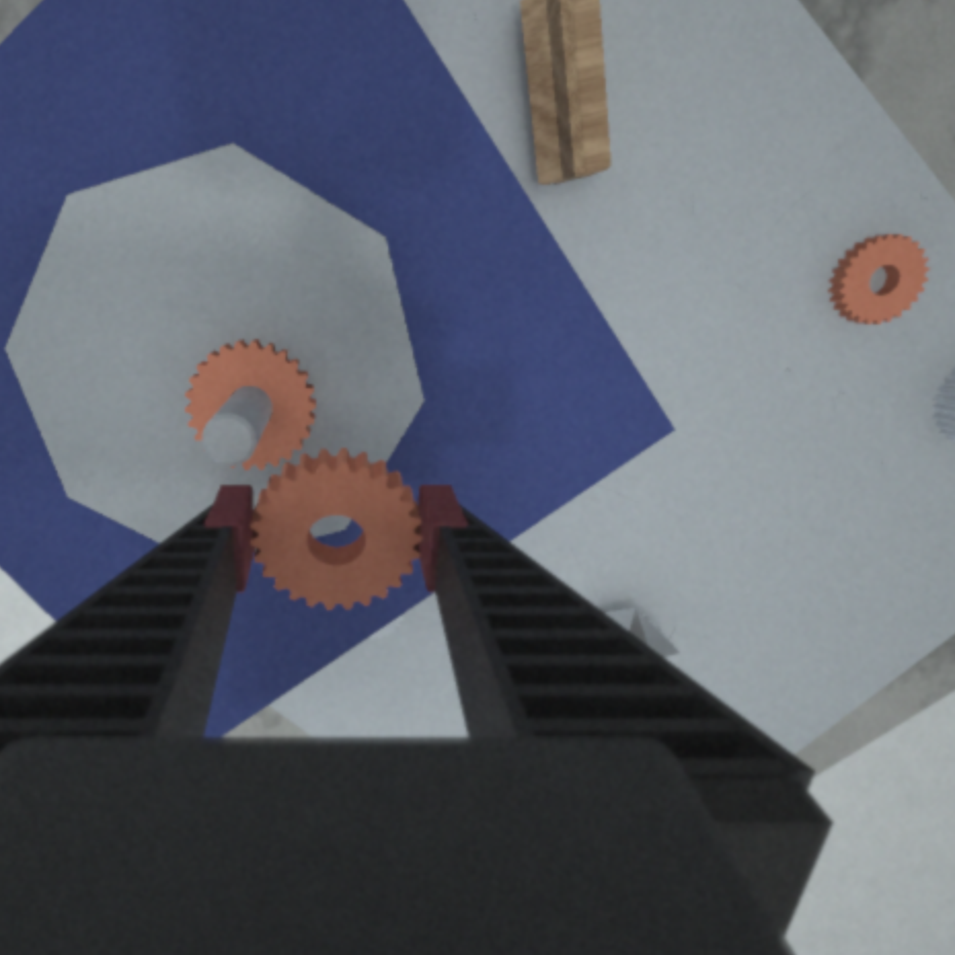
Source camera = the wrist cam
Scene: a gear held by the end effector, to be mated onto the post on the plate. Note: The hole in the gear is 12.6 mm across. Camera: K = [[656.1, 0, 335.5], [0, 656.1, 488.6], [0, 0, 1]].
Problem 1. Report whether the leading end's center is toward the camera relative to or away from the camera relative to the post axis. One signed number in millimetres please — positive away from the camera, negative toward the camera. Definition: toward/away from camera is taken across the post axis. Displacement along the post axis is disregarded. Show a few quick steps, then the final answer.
Leading end at (336, 523), post at (228, 441)
Gap along the axis ≈ 6.4 mm
Pushed straight on, it lands at (336, 513)
Its miss has a component of 42.0 px away from the camera
Scale that way ≈ 4.19 px/mm
Offset = 42.0 / 4.19 = 10.0 mm
Answer: 10.0
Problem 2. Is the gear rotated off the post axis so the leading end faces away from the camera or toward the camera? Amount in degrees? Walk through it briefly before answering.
Leading end at (336, 523)
10 mm back along its center line: (336, 547)
If it were straight, that would be at (336, 540)
The difference has a component of 7.2 px away from the camera
At about 4.47 px/mm, that's 7.2 / 4.47 = 1.6 mm
Its back end leans asin(1.6 / 10) = 9° that way, so its leading end points toward the camera
Answer: 9° toward
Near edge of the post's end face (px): (233, 419)
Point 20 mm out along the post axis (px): (212, 465)
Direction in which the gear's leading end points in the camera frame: [0.01, -0.46, 0.89]
